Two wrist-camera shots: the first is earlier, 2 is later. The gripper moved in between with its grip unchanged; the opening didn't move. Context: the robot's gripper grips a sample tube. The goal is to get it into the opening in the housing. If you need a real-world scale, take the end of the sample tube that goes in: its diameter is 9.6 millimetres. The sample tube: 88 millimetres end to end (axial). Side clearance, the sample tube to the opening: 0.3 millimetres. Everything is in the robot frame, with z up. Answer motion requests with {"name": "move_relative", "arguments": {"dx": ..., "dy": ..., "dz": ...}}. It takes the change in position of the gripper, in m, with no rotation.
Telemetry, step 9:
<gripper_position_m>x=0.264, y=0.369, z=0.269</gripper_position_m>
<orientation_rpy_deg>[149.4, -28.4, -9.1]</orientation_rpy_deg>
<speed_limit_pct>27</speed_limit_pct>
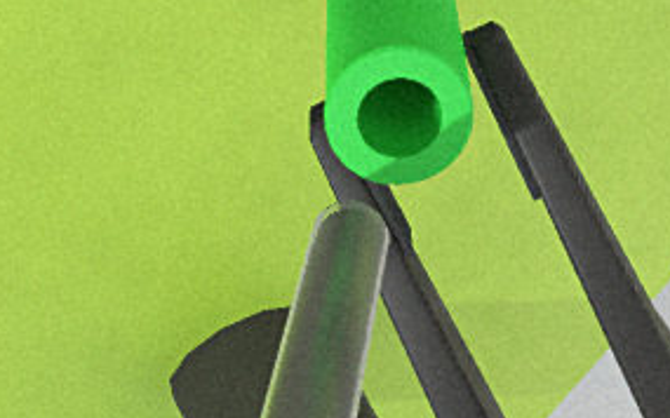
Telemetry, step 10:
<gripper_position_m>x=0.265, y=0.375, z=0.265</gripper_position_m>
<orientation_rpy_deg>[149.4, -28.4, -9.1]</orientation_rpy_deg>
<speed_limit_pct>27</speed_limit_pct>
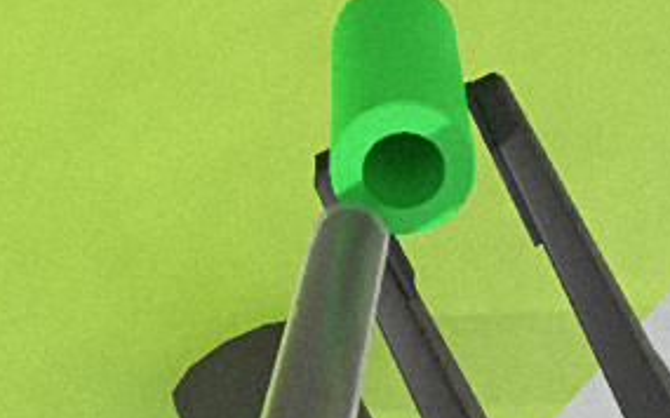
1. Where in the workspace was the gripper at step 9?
x=0.264, y=0.369, z=0.269
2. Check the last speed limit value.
27%
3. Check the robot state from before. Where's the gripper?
x=0.265, y=0.375, z=0.265
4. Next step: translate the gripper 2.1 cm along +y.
{"name": "move_relative", "arguments": {"dx": 0.000, "dy": 0.021, "dz": 0.000}}
